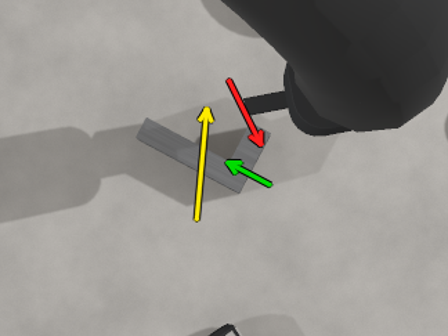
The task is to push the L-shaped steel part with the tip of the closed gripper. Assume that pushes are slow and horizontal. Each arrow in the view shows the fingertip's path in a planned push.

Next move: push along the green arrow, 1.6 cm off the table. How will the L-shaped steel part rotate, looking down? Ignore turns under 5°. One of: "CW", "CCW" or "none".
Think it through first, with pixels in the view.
The push goes from [269, 184] to [228, 162].
In the view, it goes mostly left.
The center of mass is at [209, 154].
The push's line passes through the center of mass.
Pushing left, through the center of mass, slides it with almost no turn.
Answer: none
